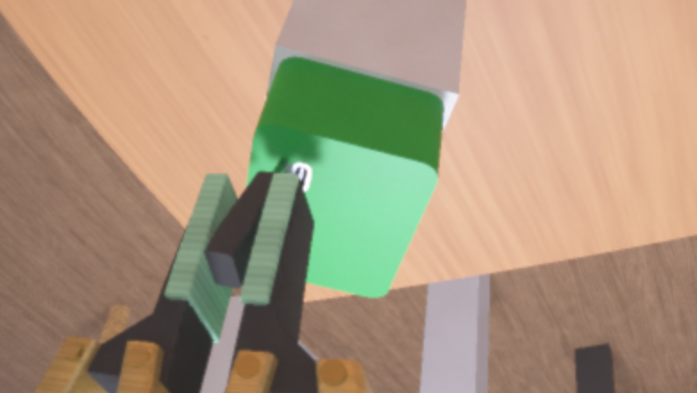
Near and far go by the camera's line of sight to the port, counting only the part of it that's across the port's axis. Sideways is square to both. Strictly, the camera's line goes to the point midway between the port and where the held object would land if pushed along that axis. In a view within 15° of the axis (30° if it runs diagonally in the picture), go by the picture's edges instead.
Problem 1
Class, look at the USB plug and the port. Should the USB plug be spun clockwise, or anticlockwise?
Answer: clockwise
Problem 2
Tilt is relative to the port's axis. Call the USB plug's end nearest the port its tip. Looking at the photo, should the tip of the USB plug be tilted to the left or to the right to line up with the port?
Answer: To the left.
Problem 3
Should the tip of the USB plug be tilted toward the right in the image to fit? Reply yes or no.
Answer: no
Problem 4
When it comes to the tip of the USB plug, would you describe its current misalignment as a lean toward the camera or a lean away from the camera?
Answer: Away
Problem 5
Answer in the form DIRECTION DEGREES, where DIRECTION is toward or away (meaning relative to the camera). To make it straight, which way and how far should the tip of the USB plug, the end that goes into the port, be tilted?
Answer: toward 7.4
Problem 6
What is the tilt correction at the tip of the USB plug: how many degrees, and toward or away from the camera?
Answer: 7.4° toward the camera
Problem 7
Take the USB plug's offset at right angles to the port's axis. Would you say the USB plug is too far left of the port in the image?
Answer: Yes
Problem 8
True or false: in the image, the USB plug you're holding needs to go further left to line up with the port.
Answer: False
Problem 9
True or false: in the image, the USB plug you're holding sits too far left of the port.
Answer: True
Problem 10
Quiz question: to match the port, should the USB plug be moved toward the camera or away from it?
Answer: Away from it
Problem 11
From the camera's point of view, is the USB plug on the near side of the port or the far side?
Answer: The near side.
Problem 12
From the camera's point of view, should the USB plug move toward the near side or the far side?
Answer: Toward the far side.
